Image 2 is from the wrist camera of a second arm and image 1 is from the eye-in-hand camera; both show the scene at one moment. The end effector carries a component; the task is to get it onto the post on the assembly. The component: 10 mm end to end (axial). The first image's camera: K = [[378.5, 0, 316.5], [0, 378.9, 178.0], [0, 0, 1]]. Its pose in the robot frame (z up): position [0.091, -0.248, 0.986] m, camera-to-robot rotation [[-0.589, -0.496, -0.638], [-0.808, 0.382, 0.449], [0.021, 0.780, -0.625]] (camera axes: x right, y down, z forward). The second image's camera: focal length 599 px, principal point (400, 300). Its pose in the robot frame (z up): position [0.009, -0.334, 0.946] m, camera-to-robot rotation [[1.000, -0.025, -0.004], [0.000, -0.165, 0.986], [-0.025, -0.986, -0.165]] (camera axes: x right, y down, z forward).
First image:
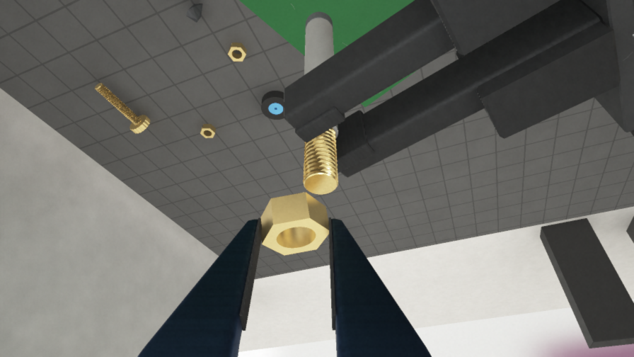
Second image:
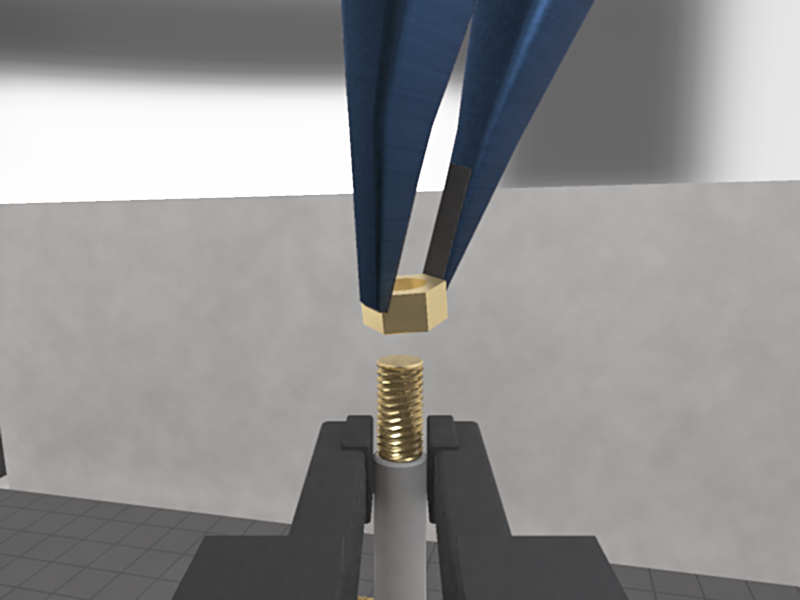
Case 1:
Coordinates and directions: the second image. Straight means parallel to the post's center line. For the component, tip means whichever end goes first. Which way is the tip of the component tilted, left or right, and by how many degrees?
Right, 5 degrees
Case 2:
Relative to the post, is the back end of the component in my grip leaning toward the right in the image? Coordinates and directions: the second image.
No
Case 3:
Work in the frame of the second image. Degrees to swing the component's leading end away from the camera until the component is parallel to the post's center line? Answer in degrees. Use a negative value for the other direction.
-7
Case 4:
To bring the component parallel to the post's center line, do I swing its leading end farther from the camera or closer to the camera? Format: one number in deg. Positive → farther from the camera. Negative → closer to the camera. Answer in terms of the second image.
-7
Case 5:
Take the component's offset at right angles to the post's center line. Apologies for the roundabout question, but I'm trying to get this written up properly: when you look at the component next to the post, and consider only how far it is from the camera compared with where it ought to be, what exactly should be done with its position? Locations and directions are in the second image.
Move it closer to the camera
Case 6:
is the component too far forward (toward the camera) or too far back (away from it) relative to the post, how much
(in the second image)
too far back, 10.4 mm
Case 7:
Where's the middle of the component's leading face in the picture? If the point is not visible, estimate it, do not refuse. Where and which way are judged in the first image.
(292, 211)
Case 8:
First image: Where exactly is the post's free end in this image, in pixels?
(320, 184)
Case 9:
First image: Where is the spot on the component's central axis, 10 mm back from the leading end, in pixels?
(296, 237)
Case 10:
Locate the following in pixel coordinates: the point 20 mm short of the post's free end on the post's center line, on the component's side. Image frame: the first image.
(321, 236)
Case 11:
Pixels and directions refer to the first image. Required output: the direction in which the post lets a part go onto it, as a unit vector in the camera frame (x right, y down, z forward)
[0.00, -0.77, 0.64]
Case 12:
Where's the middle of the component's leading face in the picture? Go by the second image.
(405, 321)
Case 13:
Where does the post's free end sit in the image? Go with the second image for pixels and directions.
(399, 360)
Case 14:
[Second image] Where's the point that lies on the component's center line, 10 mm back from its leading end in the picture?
(402, 284)
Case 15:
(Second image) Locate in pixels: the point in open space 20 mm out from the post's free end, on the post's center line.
(399, 279)
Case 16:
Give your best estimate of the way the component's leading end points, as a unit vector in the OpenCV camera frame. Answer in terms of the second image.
[0.08, 0.96, 0.28]
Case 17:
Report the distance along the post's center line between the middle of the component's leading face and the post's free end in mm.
7.6 mm
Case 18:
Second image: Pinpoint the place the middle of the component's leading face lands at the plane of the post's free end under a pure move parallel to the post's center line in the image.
(405, 349)
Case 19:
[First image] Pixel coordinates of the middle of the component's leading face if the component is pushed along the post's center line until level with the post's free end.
(293, 193)
